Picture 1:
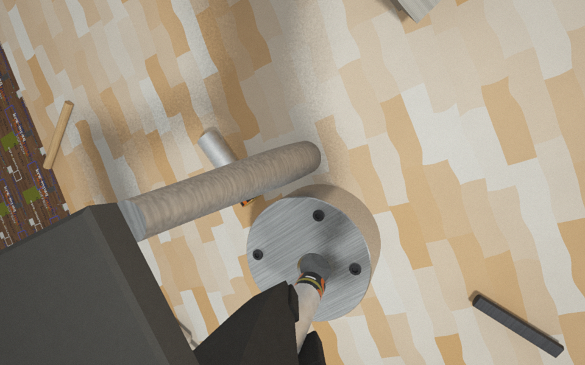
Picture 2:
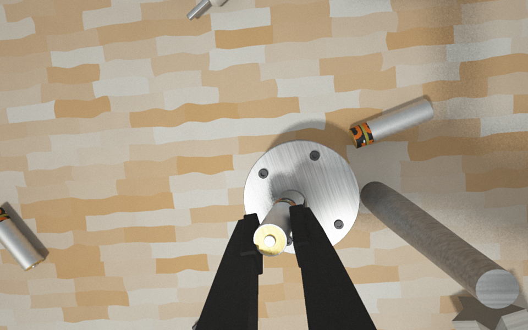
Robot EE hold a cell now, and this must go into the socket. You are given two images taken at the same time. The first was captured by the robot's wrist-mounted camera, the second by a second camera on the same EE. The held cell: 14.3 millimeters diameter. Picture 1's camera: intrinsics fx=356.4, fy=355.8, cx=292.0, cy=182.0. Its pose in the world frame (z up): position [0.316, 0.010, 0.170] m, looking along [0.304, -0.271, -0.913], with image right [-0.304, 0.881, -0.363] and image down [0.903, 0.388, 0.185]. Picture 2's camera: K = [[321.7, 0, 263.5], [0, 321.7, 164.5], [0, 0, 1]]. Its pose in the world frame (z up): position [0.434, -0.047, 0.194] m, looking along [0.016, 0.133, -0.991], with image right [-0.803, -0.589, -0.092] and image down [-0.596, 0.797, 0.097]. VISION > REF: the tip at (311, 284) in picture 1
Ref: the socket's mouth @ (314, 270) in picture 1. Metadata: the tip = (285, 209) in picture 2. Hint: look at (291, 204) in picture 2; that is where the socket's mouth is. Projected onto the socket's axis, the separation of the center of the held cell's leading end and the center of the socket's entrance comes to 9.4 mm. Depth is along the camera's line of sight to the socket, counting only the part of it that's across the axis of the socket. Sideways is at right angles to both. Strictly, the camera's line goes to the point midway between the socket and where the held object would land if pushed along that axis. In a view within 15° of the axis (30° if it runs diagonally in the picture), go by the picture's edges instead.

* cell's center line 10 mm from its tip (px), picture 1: (306, 295)
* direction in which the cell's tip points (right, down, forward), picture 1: [0.31, -0.28, 0.91]
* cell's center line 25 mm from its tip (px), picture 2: (278, 222)
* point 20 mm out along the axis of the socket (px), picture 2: (291, 213)
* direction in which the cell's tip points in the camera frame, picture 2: [0.19, -0.12, 0.97]
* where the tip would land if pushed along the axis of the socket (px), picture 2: (285, 206)
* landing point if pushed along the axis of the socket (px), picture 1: (317, 275)
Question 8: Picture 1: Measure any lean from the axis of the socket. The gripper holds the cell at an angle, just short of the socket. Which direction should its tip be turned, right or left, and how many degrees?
Right, 5 degrees
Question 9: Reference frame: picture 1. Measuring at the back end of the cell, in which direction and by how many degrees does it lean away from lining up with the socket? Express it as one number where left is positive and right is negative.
-5°
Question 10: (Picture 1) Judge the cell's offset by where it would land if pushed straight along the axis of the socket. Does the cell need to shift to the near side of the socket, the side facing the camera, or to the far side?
near
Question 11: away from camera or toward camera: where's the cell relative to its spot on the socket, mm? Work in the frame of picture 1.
away from camera, 1.6 mm
